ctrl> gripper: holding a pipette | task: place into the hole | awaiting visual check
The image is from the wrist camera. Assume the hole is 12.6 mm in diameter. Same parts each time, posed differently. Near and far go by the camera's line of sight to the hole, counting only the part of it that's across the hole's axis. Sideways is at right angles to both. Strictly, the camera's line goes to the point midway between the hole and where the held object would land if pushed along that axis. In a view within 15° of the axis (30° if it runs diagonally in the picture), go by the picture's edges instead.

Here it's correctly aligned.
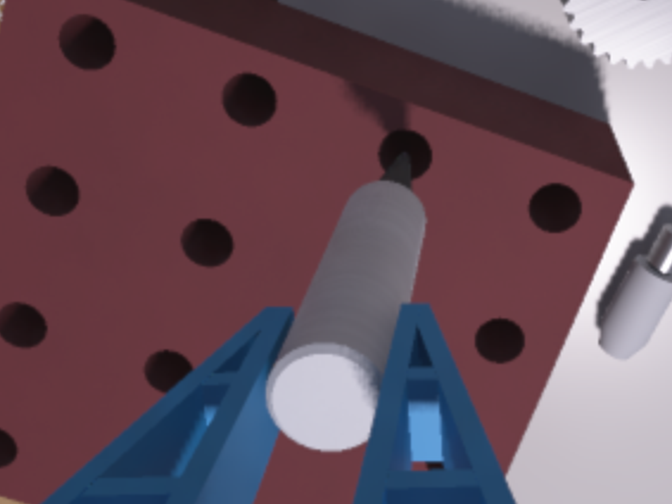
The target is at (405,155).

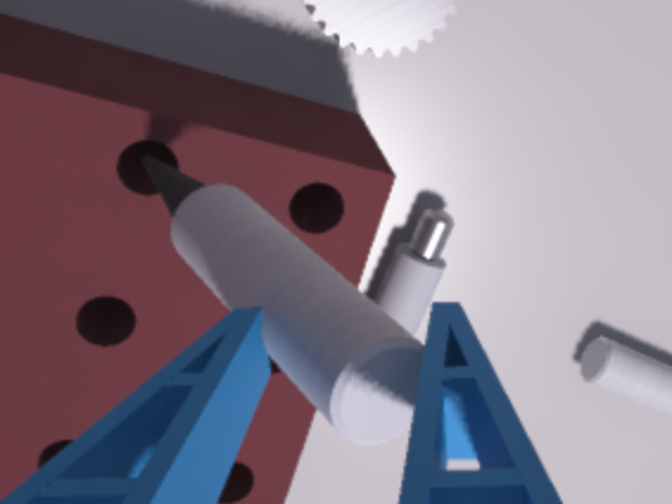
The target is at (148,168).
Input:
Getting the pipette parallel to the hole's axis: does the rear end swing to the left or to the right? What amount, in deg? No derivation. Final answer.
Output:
18° left
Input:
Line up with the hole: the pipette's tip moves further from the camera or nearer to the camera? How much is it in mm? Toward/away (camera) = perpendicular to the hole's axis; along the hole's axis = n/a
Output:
1.8 mm further
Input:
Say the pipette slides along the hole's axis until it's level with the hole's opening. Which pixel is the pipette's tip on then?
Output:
(148,159)
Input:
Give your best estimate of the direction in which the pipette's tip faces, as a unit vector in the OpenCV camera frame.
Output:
[-0.58, -0.31, 0.76]

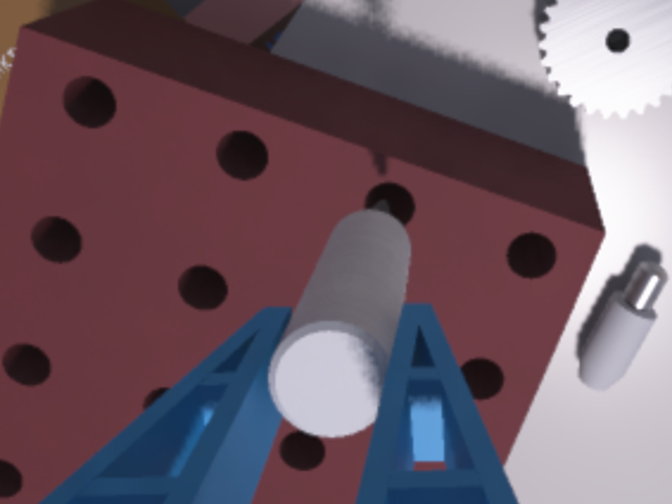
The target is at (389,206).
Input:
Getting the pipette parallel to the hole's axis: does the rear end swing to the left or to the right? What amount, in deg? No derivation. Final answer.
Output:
1° left
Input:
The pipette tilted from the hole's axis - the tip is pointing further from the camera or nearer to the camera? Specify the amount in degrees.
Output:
8° further
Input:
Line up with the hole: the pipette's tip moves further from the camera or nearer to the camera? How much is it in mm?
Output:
4.1 mm further
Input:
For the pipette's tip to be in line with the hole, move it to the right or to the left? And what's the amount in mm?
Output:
1.6 mm right
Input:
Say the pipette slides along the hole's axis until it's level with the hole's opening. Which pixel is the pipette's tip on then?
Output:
(388,189)
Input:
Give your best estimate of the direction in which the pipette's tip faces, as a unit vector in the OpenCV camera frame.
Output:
[-0.06, -0.20, 0.98]

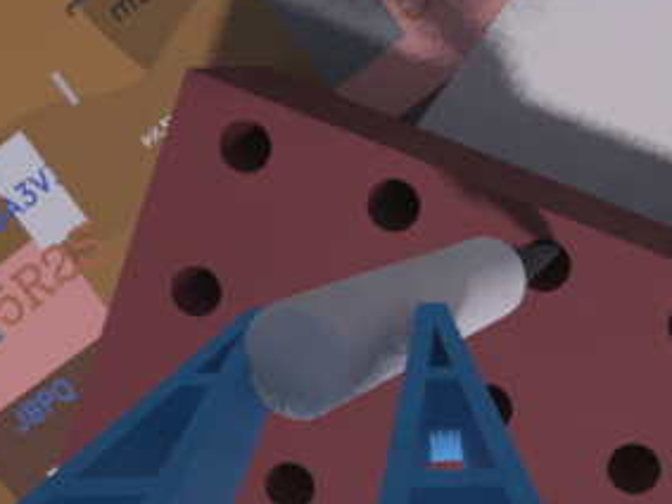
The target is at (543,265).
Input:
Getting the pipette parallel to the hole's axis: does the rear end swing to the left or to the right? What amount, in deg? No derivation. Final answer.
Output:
16° right
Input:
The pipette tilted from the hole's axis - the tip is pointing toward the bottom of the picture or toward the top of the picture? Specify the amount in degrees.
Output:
3° down
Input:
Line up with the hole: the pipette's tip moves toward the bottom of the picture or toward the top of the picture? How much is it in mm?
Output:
4.0 mm down
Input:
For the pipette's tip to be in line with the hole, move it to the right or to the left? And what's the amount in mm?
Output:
2.6 mm left
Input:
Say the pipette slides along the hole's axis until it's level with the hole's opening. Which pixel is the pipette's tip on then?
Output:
(555,248)
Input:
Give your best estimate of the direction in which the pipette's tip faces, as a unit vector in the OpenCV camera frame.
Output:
[0.37, -0.08, 0.92]

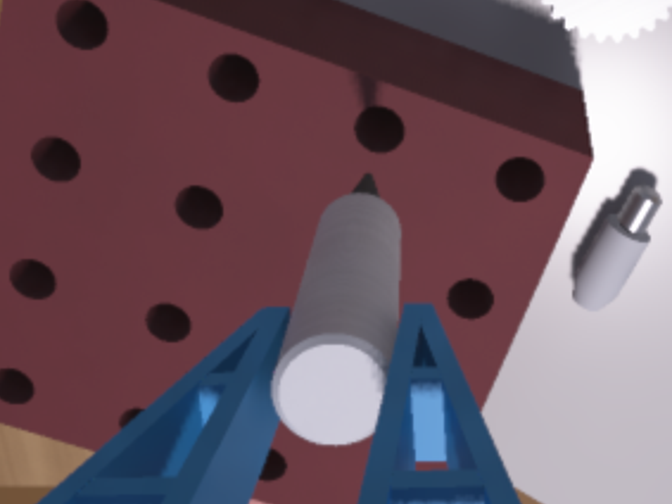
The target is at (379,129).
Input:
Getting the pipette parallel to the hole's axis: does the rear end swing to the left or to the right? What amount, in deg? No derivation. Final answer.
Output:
3° left
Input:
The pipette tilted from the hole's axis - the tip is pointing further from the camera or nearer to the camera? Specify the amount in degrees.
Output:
10° further
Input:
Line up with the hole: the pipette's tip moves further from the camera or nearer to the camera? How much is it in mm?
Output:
4.0 mm nearer
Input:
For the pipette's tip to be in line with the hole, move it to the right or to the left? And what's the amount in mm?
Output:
1.7 mm left
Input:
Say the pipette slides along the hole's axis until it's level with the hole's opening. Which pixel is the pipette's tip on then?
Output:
(380,146)
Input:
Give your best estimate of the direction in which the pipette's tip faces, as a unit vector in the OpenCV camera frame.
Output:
[-0.09, -0.27, 0.96]

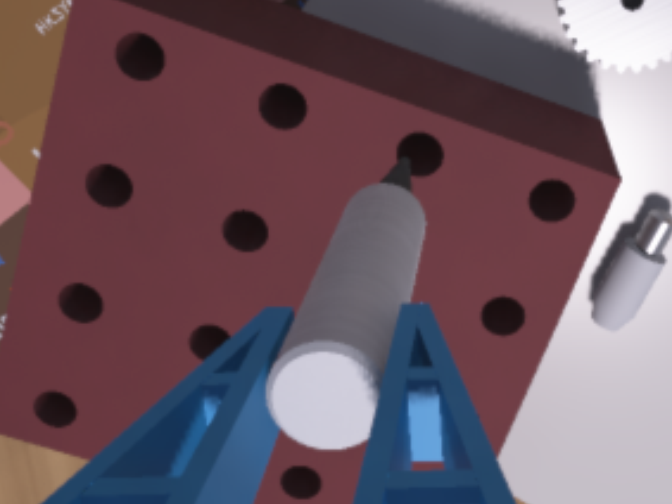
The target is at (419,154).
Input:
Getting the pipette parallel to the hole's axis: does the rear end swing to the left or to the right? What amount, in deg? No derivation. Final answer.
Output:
1° right
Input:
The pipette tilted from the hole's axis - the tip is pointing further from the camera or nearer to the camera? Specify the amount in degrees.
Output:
3° further
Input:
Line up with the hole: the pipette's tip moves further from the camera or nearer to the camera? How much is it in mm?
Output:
8.3 mm further
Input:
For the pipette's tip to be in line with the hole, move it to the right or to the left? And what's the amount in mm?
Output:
3.2 mm right
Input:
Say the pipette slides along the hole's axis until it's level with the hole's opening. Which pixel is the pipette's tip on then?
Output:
(415,122)
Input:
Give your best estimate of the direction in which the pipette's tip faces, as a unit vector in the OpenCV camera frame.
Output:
[0.00, -0.32, 0.95]

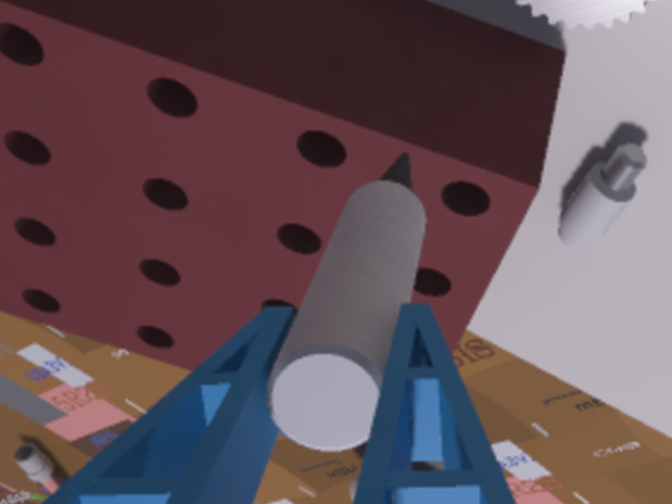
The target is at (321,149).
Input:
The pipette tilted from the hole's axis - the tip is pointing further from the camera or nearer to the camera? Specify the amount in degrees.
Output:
29° further
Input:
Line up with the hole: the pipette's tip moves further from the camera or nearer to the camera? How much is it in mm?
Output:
15.9 mm further
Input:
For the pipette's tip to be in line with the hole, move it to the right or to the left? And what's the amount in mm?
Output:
18.8 mm left
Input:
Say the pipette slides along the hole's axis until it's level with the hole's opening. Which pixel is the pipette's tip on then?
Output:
(412,135)
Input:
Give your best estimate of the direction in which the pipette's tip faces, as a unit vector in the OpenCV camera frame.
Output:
[0.00, -0.33, 0.94]

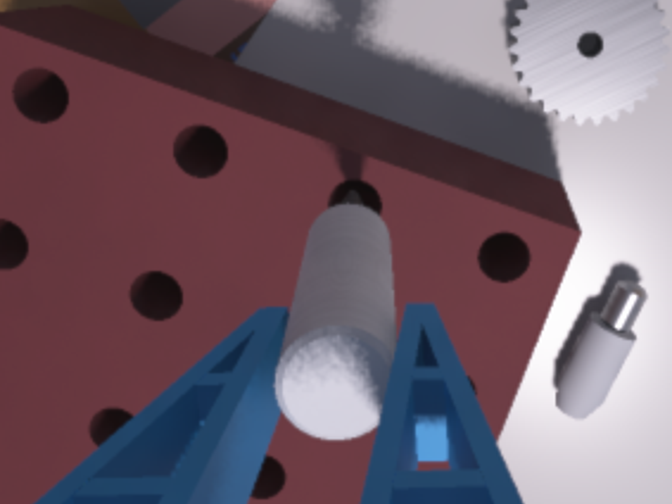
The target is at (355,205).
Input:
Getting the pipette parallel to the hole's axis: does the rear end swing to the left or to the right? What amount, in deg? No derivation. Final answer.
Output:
5° left
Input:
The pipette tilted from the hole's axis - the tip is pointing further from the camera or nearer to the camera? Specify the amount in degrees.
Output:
3° further
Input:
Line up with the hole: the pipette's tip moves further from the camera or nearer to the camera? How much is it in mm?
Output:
2.5 mm further
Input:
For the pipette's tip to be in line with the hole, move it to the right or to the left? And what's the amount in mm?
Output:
1.5 mm right
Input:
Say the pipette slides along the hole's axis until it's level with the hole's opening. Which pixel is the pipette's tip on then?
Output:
(353,193)
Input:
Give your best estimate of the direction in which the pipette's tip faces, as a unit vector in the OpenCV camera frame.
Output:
[-0.13, -0.23, 0.97]
